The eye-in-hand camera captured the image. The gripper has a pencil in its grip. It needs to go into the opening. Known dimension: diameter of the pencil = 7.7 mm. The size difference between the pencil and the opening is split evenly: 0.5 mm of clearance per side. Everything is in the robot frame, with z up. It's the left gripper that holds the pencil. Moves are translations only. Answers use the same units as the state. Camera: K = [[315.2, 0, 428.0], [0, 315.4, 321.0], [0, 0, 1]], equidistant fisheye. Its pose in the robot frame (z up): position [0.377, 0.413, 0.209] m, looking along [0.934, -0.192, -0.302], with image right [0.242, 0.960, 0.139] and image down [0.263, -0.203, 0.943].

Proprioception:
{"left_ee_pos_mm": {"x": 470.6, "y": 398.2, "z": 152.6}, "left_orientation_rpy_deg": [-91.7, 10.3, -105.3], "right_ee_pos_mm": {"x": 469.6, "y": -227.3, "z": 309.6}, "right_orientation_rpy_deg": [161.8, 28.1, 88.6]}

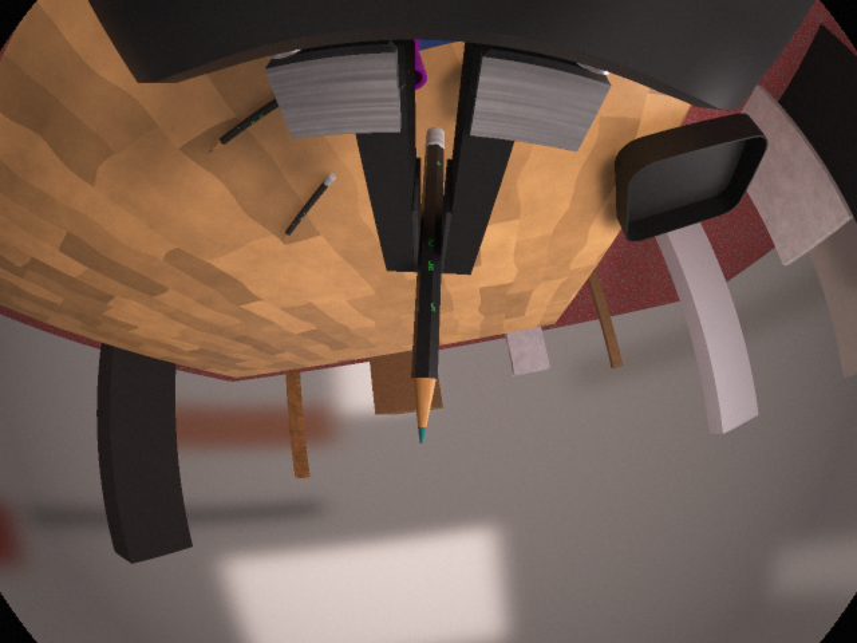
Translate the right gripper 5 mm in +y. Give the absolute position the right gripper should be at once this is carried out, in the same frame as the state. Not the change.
{"x": 469.6, "y": -222.3, "z": 309.6}
